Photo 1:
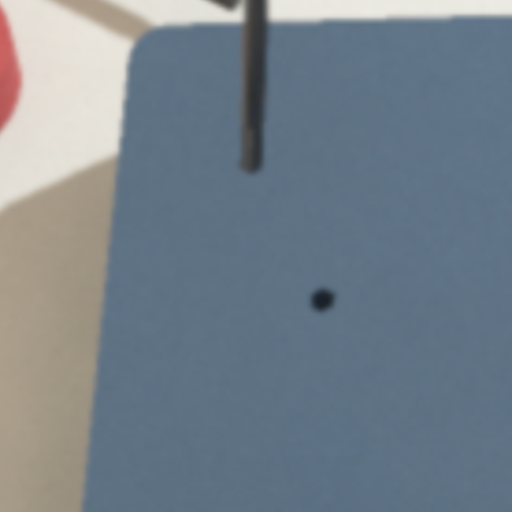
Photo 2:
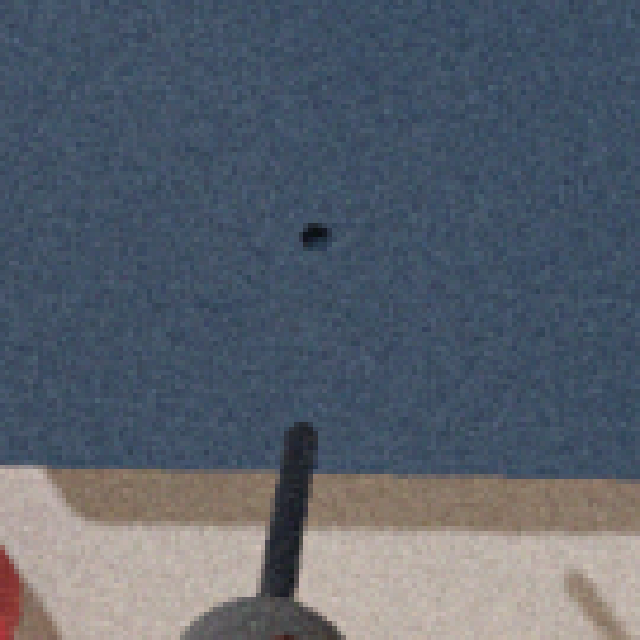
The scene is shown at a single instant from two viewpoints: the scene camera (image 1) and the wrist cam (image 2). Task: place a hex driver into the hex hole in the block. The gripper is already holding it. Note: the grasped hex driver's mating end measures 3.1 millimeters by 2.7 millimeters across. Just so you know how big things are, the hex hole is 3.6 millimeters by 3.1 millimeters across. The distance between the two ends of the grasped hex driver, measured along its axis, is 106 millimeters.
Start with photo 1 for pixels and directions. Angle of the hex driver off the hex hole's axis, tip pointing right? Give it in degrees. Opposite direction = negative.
-7
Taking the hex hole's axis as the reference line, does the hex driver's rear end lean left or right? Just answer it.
Right
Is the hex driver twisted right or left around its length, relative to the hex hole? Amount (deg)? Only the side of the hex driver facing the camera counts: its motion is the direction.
Can't tell exactly from this view: somewhere between 15° left and 22° right. A closer look or another angle would help.
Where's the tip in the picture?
[251, 164]
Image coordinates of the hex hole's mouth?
[322, 300]
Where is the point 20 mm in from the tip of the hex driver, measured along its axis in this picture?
[254, 70]
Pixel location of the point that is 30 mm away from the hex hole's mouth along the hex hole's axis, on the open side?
[297, 168]
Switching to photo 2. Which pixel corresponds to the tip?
[301, 435]
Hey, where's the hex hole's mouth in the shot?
[316, 237]
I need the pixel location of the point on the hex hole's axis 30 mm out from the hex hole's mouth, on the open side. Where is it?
[300, 375]
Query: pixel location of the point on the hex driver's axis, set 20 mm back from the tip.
[287, 524]
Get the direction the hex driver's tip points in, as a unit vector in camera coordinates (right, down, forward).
[-0.06, -0.31, 0.95]
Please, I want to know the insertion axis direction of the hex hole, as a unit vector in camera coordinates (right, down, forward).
[-0.05, -0.43, 0.90]
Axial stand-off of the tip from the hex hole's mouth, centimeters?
3.17 cm
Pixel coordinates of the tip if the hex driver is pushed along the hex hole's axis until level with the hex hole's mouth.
[319, 284]
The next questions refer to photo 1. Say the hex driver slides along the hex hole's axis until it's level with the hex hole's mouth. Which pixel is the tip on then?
[279, 303]
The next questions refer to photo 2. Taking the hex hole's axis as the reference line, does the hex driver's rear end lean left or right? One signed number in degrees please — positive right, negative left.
-1
